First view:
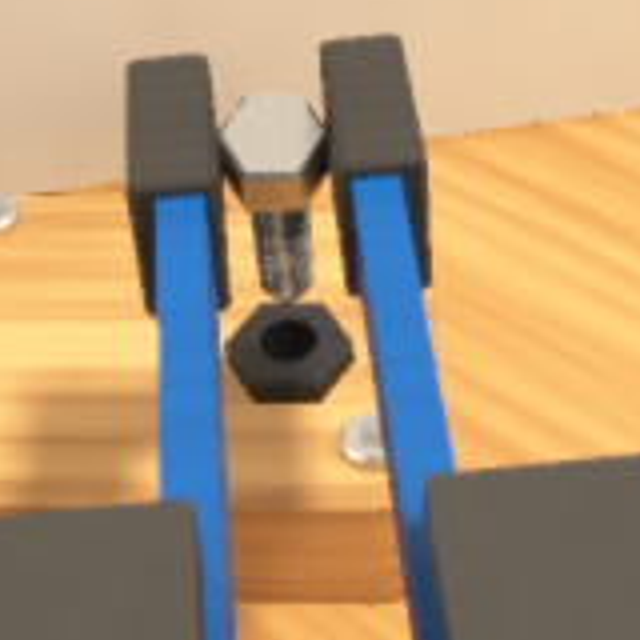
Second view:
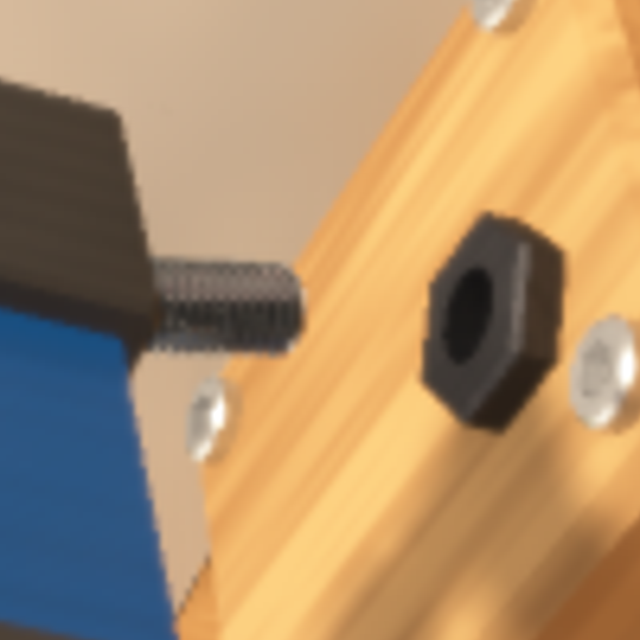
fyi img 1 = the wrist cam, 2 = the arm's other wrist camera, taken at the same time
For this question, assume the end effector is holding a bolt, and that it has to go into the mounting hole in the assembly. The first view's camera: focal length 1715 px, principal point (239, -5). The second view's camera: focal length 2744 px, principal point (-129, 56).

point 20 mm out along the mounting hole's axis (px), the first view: (271, 176)
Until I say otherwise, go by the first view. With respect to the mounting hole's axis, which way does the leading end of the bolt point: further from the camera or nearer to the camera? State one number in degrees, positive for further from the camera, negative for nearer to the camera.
18
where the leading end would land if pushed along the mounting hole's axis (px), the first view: (296, 375)
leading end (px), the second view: (281, 309)
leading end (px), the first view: (286, 278)
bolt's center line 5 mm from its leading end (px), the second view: (201, 306)
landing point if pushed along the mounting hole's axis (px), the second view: (490, 363)
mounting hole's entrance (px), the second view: (467, 314)
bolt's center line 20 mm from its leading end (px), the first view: (274, 153)
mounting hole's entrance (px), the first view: (288, 340)
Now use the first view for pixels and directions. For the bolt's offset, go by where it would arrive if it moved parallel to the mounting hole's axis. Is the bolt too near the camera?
Yes
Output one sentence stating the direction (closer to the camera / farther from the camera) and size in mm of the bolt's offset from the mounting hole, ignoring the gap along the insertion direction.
The bolt is 4.5 mm closer to the camera.
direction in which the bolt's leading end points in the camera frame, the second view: [0.88, 0.07, 0.47]
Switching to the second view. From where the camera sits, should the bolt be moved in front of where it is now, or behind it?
behind
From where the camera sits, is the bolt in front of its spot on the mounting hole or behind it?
in front
